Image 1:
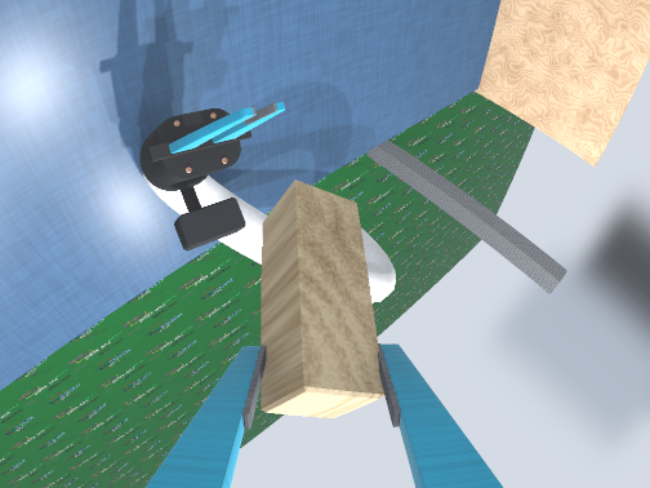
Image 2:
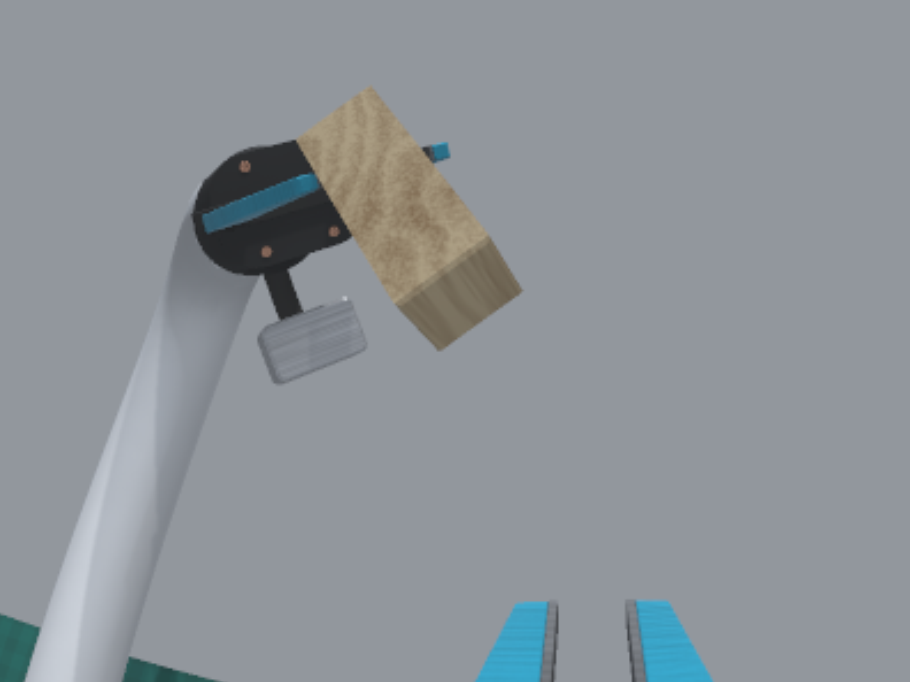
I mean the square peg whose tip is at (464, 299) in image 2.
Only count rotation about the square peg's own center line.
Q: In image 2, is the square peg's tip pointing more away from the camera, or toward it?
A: toward
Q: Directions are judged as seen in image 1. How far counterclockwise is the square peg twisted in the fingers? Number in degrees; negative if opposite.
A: -32
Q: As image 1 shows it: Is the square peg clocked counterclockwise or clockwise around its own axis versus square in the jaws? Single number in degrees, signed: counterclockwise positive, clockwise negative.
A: -32
